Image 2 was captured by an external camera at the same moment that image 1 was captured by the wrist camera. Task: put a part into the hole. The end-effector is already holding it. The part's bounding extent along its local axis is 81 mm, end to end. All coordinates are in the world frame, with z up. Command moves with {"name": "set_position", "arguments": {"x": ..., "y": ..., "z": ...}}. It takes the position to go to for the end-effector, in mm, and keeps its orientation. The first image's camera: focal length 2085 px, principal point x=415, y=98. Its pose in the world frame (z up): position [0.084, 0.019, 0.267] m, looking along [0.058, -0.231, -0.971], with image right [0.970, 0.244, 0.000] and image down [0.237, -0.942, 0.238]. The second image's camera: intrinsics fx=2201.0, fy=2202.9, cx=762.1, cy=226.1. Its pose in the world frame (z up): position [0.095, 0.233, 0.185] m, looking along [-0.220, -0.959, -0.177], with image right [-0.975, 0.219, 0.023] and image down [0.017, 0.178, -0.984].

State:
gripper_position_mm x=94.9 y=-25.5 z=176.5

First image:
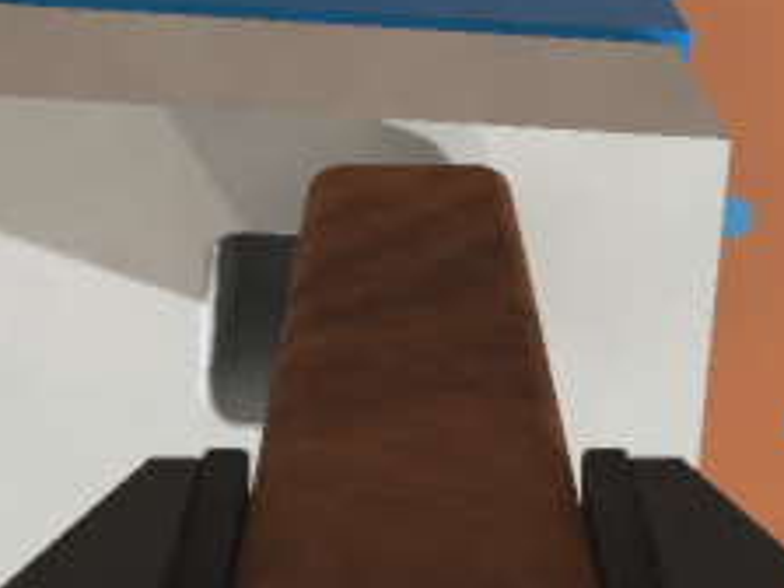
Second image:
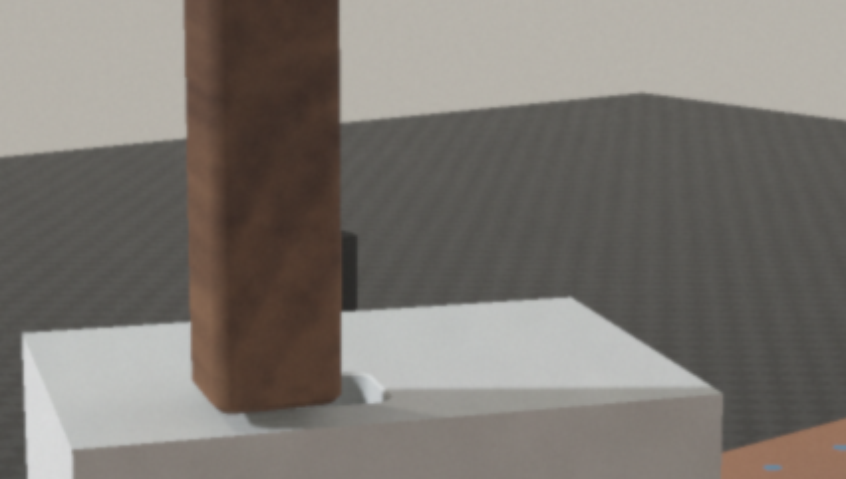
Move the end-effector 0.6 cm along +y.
{"name": "set_position", "arguments": {"x": 94.9, "y": -19.5, "z": 176.5}}

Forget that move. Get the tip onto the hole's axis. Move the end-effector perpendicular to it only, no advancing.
{"name": "set_position", "arguments": {"x": 88.8, "y": -33.7, "z": 176.5}}
